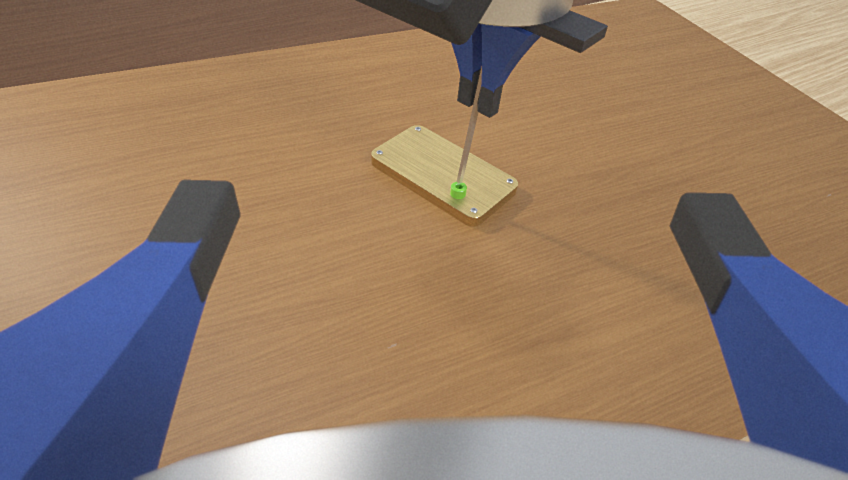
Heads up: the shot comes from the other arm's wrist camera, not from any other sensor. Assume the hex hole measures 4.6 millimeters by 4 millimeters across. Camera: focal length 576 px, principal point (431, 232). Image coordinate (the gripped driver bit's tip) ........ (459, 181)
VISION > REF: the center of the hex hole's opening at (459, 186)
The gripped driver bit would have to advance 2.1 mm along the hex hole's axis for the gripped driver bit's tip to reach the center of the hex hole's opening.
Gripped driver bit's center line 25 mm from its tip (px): (467, 148)
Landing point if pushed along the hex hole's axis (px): (459, 184)
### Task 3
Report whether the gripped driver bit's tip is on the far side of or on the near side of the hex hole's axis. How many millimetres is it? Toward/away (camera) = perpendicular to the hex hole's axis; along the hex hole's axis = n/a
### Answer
1.7 mm to the far side
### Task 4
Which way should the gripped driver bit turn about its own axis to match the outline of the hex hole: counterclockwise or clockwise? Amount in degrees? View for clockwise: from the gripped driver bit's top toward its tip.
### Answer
Can't tell exactly from this view: probably between 45° clockwise and 7° counterclockwise. I'd look again from closer, or from another side.
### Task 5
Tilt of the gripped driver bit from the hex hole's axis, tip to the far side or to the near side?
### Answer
Far side
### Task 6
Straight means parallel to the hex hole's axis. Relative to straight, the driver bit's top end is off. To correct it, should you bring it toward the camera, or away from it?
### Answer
away
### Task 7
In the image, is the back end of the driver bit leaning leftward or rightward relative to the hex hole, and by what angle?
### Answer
Rightward, 3°
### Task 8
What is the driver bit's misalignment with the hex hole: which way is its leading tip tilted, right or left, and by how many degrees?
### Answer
Left, 3 degrees
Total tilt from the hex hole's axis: 4°
